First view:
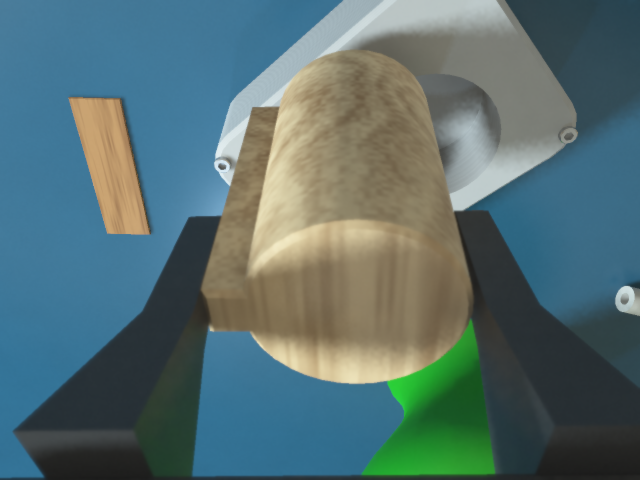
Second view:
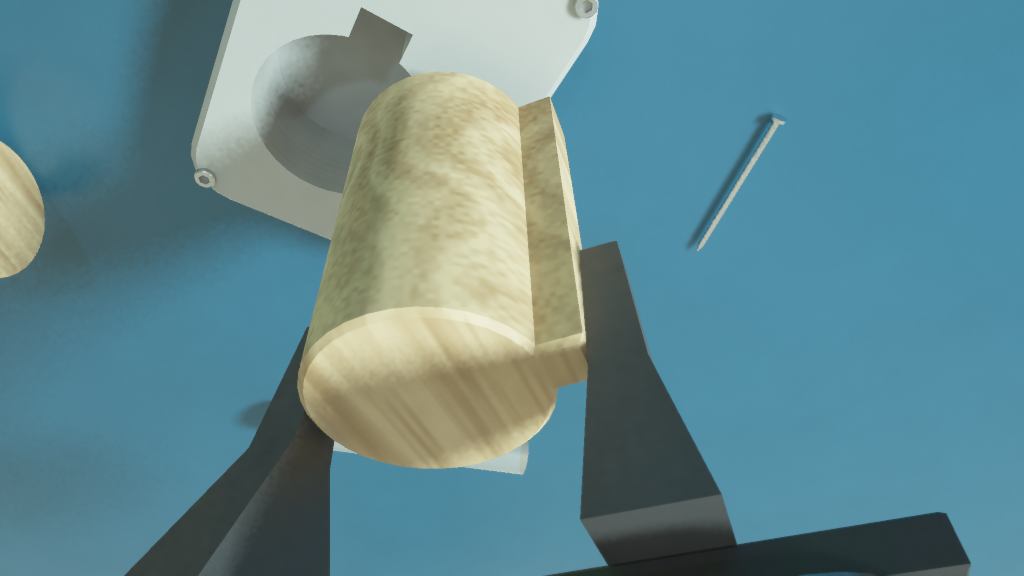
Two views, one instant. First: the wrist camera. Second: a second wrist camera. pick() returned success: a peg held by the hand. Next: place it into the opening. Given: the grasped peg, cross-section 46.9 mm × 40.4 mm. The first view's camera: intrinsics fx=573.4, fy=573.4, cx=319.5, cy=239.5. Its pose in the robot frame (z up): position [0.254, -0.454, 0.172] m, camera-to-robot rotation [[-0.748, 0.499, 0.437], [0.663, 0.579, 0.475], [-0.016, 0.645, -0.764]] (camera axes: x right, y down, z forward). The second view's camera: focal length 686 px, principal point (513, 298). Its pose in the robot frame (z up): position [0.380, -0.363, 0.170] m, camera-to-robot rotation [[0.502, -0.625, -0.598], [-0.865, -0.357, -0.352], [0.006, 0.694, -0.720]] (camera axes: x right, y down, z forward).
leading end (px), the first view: (353, 121)
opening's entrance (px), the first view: (428, 141)
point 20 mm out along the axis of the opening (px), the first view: (438, 179)
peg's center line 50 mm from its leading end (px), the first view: (354, 238)
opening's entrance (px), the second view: (342, 121)
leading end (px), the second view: (446, 152)
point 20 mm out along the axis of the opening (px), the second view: (326, 168)
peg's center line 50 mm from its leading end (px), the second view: (435, 305)
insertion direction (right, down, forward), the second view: [-0.01, -0.69, 0.72]
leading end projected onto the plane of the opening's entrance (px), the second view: (449, 133)
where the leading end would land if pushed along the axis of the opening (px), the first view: (352, 106)
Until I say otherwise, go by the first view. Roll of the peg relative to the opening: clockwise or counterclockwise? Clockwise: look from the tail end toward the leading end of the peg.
clockwise
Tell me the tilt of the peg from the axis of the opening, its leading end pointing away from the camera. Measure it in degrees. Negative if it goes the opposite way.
1
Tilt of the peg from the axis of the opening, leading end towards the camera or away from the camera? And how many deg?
away, 1°
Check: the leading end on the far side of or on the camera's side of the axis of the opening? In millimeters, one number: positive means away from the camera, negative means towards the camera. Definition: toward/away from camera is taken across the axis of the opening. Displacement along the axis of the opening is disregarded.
-16
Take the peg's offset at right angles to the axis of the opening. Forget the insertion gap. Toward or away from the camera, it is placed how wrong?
Too much toward the camera
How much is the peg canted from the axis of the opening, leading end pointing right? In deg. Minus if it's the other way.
1
